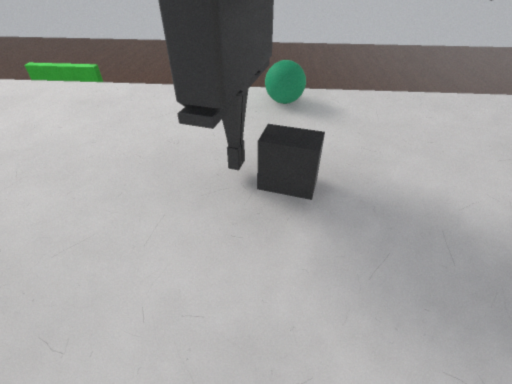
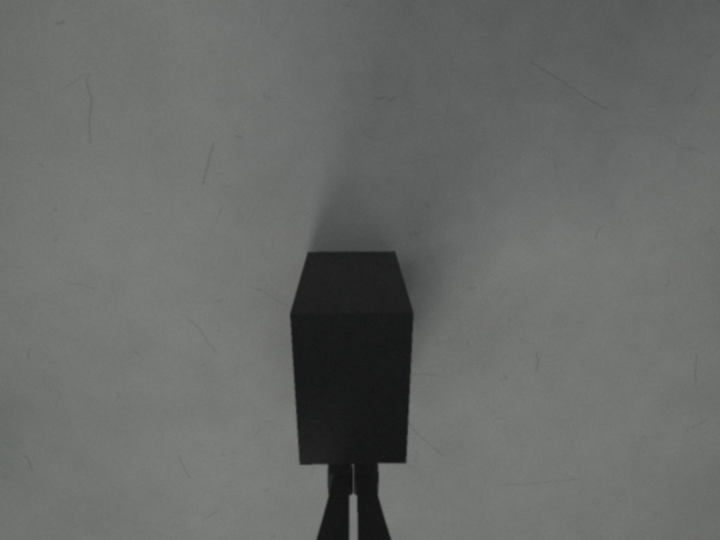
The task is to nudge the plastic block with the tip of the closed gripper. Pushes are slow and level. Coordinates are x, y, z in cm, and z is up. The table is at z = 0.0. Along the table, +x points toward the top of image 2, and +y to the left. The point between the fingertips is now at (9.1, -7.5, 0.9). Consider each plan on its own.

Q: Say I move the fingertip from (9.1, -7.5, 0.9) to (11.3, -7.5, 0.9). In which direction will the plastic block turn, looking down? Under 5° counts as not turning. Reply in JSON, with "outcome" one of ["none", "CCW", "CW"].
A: {"outcome": "none"}

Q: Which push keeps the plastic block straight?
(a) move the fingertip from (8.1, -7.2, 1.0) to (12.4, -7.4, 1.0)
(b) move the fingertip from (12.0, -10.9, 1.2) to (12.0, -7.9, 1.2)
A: (a)

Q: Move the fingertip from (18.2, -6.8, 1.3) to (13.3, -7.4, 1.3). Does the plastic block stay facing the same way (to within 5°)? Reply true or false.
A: true

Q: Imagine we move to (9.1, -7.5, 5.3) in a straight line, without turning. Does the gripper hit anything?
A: No

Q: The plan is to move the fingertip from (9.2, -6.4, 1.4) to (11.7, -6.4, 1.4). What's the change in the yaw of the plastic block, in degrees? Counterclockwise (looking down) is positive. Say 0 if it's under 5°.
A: -7

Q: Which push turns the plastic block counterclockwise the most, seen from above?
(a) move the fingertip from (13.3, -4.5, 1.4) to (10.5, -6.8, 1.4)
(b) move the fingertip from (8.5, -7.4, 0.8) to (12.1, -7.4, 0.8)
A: (a)

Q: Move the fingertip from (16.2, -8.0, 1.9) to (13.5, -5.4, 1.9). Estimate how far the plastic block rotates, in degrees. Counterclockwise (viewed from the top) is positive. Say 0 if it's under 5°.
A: 36
